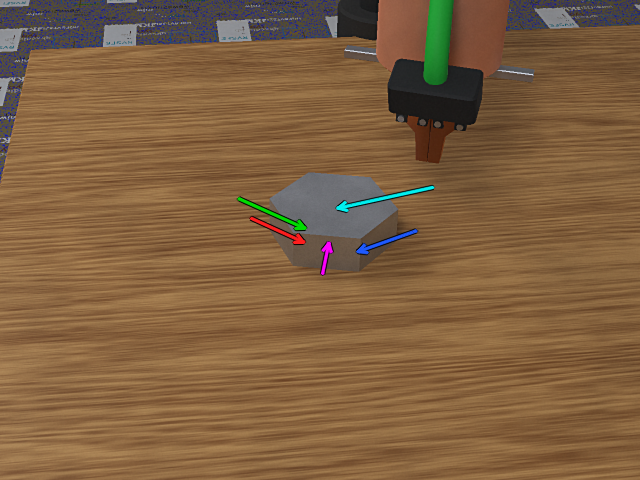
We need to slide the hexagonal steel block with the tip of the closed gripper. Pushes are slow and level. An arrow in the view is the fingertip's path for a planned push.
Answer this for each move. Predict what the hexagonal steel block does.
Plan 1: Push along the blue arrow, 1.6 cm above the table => It slides, and turns clockwise by about 15° (seen from above).
